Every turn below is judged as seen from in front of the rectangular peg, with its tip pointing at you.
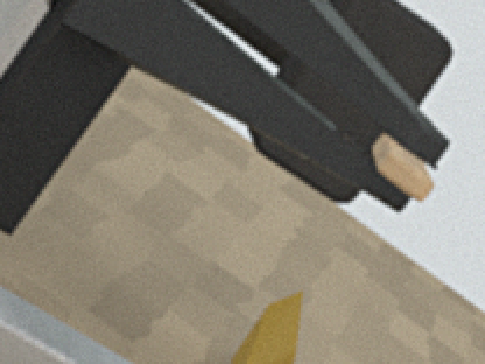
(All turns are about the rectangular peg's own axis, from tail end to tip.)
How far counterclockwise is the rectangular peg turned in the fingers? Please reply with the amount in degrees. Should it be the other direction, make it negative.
-2.2
